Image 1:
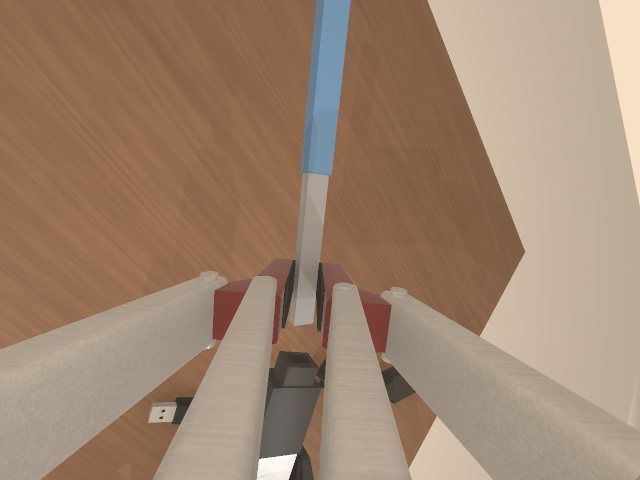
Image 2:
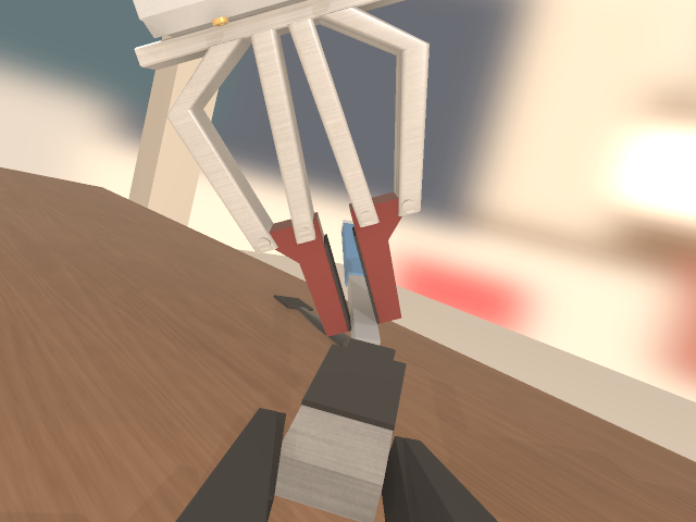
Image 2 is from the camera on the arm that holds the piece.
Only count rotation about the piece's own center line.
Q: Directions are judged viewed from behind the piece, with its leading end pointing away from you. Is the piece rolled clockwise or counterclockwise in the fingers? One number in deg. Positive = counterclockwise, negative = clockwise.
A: 5
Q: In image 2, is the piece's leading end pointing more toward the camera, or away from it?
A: Away
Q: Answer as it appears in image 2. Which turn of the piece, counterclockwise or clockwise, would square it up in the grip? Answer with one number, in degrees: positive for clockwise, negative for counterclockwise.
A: 5
